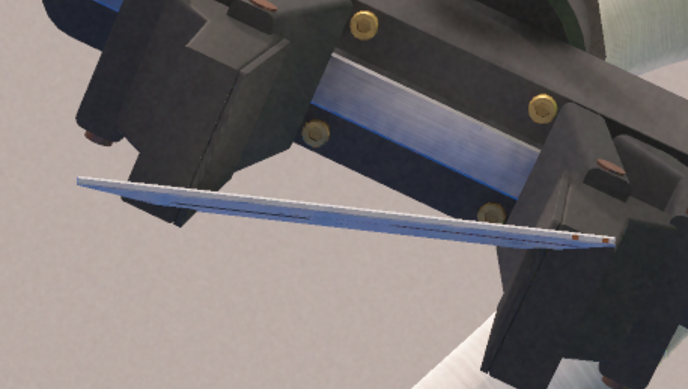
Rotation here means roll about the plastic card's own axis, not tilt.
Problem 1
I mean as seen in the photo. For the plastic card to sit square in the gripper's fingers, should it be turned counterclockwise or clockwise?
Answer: Clockwise

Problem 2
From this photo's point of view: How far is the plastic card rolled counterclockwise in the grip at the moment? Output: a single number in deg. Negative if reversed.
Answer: 19

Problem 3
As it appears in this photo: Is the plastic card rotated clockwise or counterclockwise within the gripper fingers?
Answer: Counterclockwise

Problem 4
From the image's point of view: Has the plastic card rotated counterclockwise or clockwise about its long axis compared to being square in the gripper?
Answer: Counterclockwise
